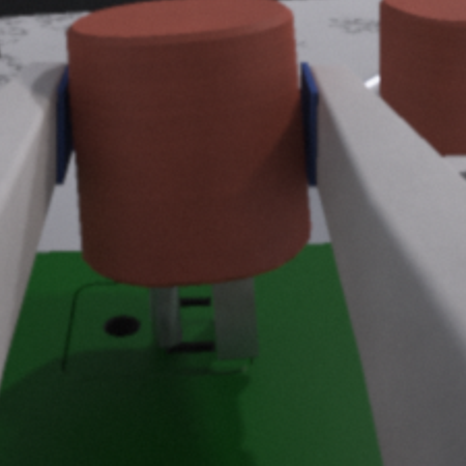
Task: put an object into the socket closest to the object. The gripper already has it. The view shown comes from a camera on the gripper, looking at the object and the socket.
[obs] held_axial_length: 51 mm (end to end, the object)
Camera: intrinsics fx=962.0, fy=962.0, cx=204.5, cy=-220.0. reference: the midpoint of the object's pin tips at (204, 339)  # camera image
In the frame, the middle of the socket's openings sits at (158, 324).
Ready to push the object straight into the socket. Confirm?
No. Tilt the object's back end 4° to the right and 4° nearer to the camera, pivoting on its tip. Move the object 7 mm to the left and 6 mm further from the camera. Then slide it straight in.
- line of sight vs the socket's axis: 60°
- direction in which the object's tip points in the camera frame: [0.08, 1.00, -0.06]
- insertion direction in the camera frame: [0.01, 1.00, 0.02]
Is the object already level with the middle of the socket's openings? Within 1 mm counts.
yes
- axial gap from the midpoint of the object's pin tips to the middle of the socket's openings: 1 mm
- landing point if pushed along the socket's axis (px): (204, 343)
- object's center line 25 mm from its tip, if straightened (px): (203, 182)
